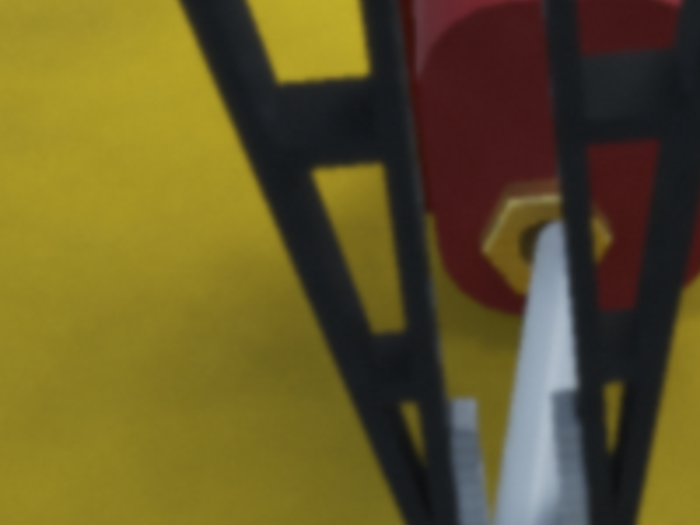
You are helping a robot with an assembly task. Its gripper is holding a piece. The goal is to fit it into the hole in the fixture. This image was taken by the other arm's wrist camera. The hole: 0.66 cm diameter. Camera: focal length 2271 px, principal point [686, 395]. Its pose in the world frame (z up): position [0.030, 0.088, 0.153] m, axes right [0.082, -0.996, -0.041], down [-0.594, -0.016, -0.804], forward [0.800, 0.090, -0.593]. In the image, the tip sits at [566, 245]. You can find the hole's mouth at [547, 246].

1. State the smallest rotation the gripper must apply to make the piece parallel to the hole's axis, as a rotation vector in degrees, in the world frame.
[0, 0, 8]

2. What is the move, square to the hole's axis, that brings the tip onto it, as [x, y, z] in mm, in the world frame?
[-0.4, 2.0, -3.4]

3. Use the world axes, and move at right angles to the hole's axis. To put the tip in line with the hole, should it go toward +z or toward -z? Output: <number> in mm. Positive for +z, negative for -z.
-3.4

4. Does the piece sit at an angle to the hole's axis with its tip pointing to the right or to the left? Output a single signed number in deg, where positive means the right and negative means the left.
8.2

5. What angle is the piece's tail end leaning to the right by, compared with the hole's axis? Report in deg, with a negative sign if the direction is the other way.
-8.2

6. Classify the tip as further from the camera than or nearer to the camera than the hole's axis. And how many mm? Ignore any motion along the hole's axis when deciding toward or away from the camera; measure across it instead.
Nearer, 3.4 mm

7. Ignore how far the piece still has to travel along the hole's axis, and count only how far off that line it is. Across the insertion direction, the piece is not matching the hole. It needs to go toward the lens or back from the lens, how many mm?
Back from the lens, 3.4 mm.

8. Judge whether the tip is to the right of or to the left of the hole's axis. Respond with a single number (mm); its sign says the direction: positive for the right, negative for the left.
2.1
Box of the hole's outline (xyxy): [518, 221, 576, 271]
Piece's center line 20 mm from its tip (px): [551, 350]
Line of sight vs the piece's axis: 32.9 degrees
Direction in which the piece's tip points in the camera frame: [0.03, -0.59, 0.80]
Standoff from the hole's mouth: 5.6 mm
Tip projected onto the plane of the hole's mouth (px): [563, 219]
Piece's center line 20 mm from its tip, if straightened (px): [579, 349]
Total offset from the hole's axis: 4.0 mm
